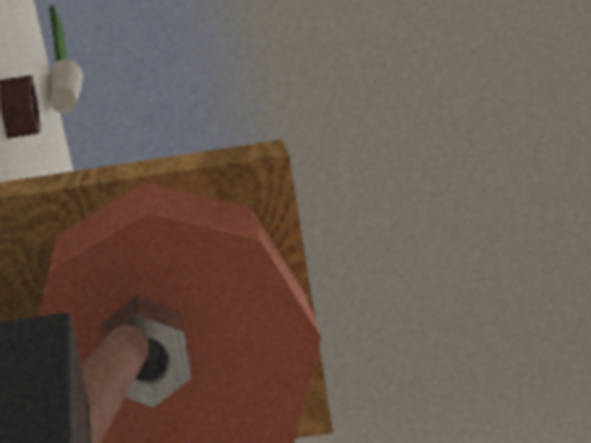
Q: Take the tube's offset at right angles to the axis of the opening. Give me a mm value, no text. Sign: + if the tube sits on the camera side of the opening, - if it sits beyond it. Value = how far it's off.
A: 4
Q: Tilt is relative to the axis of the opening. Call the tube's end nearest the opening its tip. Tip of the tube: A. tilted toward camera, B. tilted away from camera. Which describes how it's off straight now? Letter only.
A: B
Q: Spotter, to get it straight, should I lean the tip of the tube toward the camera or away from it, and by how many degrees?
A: Toward the camera, 16°
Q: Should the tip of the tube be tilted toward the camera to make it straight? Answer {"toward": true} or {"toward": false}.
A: {"toward": true}
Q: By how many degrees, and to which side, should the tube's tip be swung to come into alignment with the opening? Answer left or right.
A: 4 degrees, left
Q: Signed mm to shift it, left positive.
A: -3 mm
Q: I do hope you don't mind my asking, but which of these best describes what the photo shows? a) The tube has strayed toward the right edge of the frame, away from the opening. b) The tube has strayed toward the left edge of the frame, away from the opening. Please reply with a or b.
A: b
